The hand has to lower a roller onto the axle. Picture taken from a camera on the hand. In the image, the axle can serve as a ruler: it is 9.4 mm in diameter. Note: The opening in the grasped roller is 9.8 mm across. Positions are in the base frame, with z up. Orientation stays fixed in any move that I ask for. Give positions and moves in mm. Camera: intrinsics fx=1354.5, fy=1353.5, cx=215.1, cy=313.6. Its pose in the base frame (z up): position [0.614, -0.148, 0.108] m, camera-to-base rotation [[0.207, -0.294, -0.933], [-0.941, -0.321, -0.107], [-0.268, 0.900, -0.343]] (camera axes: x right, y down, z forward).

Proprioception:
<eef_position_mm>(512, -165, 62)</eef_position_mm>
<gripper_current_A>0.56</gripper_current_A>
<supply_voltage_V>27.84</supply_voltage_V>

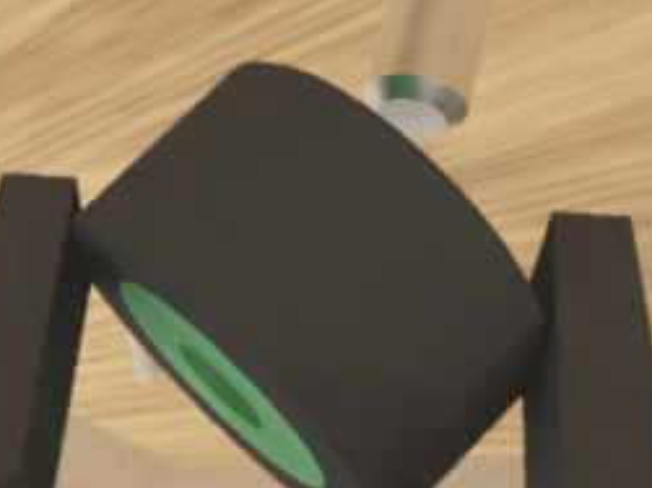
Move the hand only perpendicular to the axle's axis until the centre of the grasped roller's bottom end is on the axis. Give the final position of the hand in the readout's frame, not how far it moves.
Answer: (509, -166, 62)

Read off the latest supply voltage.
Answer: 27.84 V
